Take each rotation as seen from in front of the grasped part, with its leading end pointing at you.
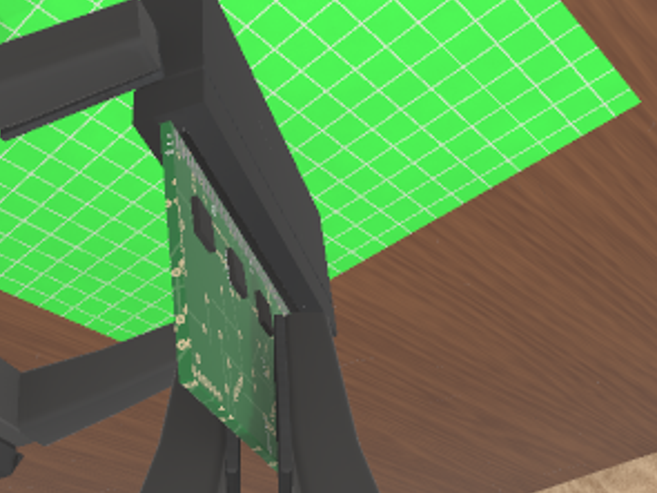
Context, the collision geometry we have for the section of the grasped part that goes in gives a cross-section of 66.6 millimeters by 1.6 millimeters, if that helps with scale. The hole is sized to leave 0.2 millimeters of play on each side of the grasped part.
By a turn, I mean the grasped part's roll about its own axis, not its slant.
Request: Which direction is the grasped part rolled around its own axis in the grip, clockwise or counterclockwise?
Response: Clockwise
